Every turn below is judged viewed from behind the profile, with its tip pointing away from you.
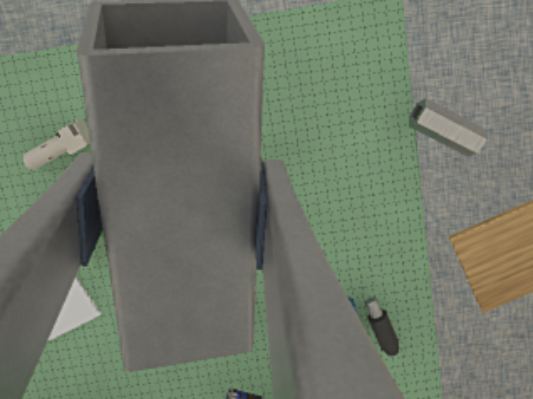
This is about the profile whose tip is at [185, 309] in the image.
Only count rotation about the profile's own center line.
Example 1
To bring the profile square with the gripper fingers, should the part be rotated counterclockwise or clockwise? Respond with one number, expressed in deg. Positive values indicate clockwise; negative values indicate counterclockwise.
10
